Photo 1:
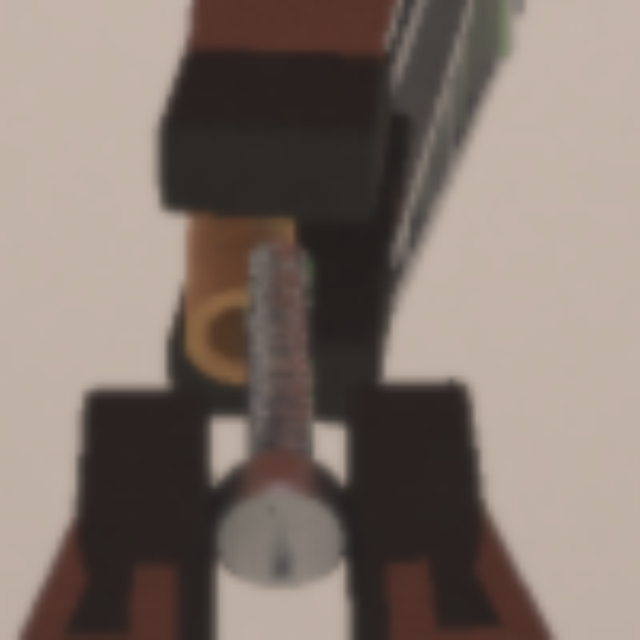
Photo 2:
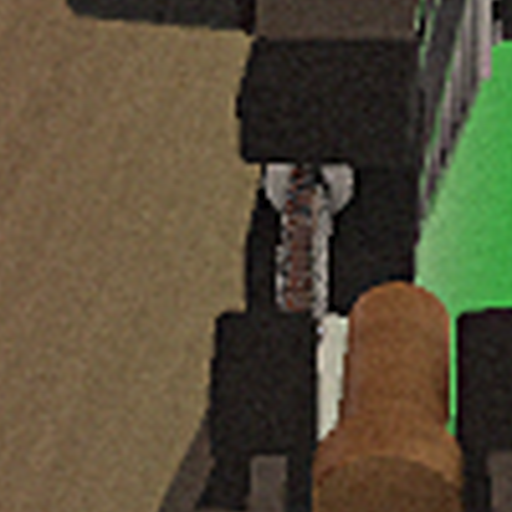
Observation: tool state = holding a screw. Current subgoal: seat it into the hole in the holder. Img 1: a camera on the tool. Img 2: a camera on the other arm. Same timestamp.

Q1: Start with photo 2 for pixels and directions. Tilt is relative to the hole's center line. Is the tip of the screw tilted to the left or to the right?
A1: The tip is tilted to the right.
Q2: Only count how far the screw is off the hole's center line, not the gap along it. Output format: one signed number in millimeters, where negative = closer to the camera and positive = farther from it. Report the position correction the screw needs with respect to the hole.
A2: -4.3
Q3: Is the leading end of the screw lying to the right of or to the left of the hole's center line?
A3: Left
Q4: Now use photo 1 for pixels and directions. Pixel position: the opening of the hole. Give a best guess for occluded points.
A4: [241, 337]
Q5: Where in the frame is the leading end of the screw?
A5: [278, 264]
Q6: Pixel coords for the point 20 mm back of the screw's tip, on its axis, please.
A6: [279, 404]
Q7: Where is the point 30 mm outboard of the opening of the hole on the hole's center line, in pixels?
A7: [243, 571]
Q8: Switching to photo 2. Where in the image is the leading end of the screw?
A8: [298, 337]
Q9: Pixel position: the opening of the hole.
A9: [399, 327]
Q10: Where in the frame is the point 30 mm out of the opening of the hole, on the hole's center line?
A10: [409, 184]
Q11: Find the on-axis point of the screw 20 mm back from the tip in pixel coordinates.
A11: [304, 238]
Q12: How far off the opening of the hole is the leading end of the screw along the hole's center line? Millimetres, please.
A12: 3.3 mm
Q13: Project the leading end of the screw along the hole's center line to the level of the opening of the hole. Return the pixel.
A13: [296, 355]
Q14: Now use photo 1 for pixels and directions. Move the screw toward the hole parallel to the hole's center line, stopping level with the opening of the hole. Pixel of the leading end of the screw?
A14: [278, 241]
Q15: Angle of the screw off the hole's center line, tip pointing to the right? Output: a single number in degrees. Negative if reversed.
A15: 0.7
